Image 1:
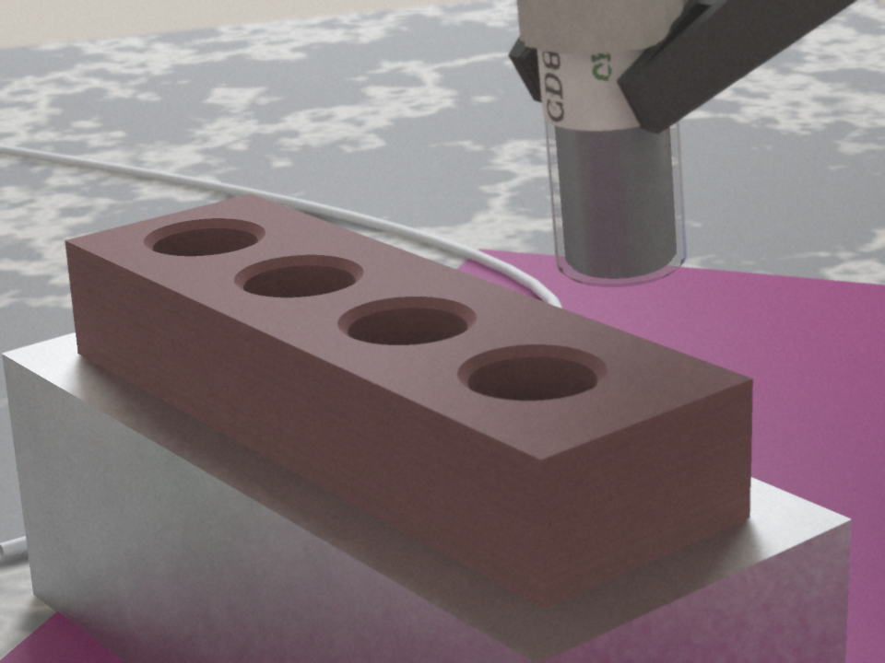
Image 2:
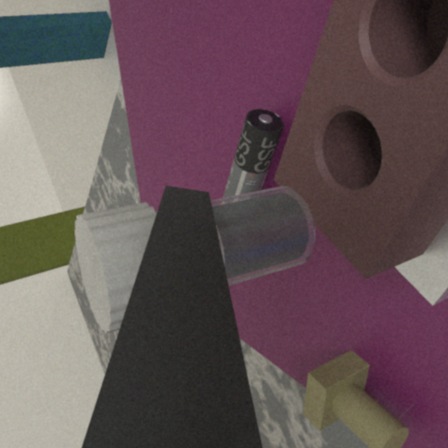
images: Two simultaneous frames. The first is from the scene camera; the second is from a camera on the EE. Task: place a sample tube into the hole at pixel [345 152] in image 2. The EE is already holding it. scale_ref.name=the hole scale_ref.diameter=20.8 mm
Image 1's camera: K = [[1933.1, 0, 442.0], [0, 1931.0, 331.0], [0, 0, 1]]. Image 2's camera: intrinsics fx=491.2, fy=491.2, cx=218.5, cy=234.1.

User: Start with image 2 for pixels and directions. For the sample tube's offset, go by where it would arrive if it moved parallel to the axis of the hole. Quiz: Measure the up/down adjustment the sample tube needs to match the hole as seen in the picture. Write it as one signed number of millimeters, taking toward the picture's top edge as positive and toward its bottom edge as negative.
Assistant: +14 mm

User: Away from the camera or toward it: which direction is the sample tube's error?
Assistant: Away from the camera.

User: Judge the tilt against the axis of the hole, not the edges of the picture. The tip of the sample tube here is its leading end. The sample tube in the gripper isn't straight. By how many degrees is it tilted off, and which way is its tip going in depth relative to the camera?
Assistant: 3°, tip toward the camera

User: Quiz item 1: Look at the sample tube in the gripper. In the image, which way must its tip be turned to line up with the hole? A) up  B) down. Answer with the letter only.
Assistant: A

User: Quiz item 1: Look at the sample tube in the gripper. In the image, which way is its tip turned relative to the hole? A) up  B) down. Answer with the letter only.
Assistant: B
